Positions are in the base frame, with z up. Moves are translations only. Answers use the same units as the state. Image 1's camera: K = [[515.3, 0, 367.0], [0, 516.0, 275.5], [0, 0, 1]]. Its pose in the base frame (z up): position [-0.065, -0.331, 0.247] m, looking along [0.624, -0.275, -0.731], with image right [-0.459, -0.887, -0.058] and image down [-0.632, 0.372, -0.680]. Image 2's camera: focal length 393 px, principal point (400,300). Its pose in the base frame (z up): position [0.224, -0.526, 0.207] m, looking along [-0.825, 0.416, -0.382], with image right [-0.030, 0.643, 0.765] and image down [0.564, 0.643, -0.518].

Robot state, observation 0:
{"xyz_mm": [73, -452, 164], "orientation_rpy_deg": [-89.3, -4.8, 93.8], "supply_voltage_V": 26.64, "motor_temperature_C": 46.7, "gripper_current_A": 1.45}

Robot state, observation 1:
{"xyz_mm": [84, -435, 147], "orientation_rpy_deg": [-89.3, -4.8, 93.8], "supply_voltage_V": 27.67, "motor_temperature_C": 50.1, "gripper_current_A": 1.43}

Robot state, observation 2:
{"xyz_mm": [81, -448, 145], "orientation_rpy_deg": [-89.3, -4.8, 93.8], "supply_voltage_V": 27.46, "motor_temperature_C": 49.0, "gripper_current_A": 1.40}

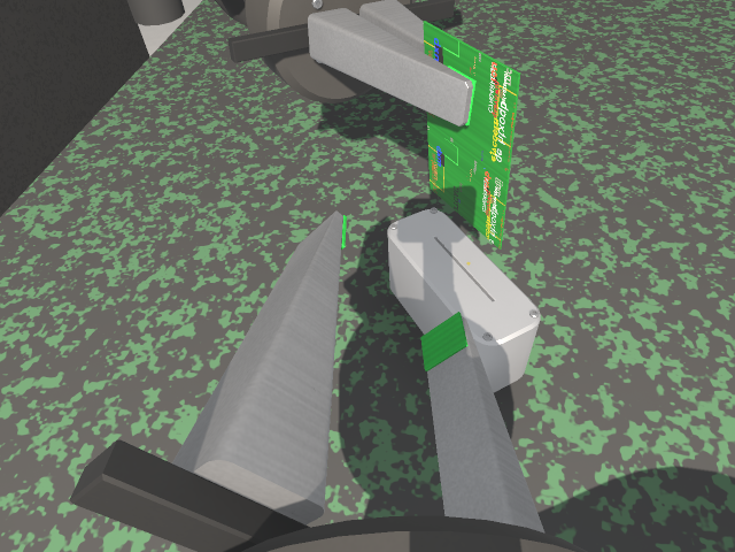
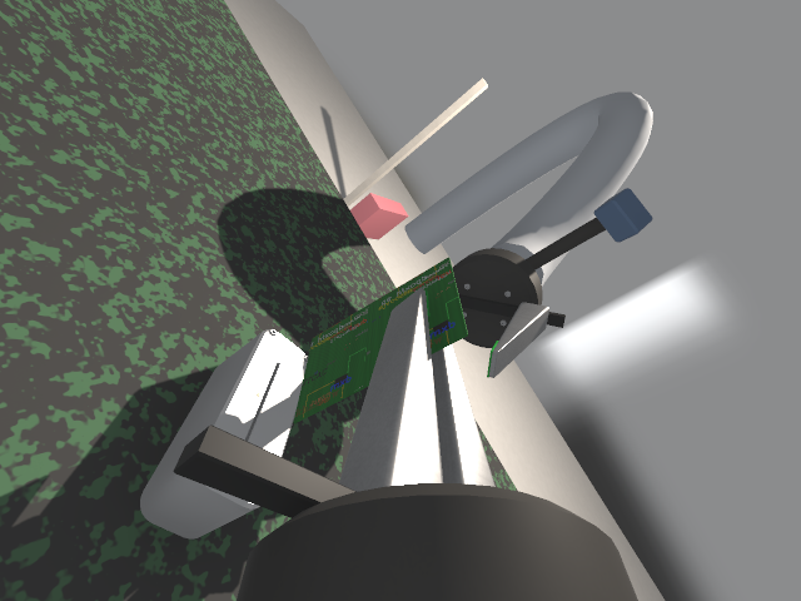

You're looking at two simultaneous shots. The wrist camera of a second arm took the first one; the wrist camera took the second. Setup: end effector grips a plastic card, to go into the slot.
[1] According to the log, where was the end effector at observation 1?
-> [84, -435, 147]

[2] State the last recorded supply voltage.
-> 27.46 V
